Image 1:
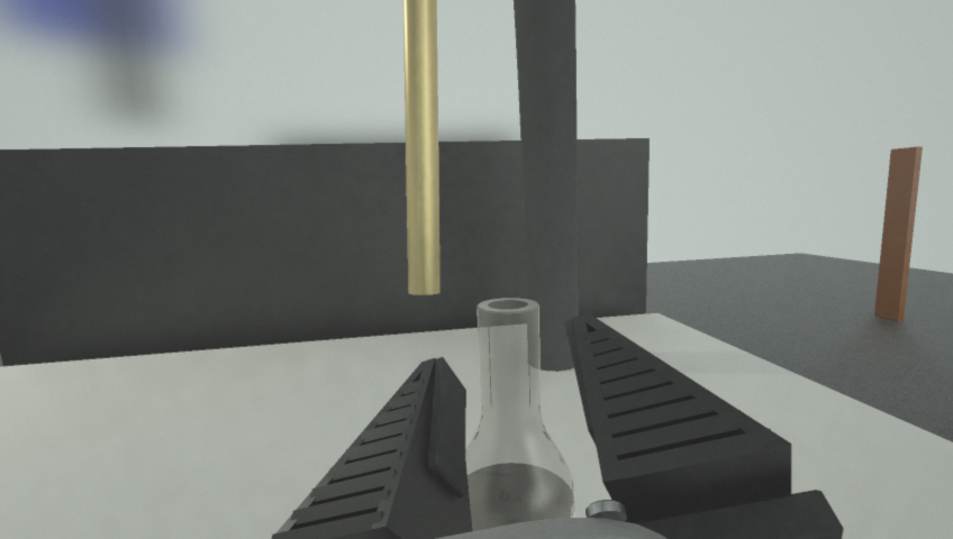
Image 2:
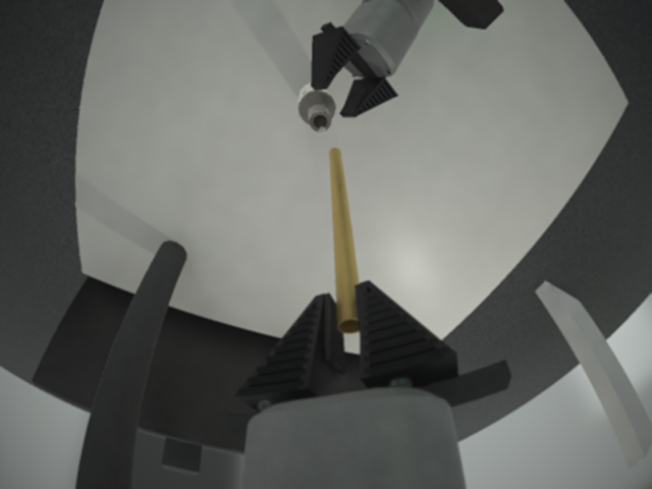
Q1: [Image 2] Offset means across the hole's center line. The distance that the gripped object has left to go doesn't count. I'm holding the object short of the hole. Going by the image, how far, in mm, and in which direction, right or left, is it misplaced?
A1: 4.4 mm, right

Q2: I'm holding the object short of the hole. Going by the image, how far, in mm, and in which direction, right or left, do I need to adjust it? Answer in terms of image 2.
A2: 4.4 mm, left

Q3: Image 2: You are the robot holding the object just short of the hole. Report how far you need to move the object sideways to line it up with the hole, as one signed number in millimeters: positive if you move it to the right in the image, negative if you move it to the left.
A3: -4.4 mm

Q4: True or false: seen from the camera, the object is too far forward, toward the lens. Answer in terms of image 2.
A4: False

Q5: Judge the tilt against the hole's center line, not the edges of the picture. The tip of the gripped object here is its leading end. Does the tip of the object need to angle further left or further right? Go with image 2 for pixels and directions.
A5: Further left

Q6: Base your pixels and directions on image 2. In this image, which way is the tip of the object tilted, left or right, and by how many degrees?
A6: Right, 3.9 degrees
